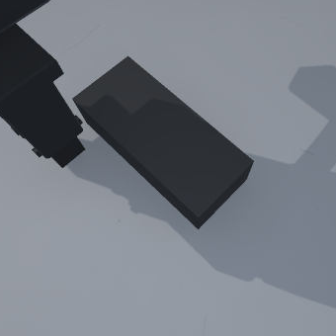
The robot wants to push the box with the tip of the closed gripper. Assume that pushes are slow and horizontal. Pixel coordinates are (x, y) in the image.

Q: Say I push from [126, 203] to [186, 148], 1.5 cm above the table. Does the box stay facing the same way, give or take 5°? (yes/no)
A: no
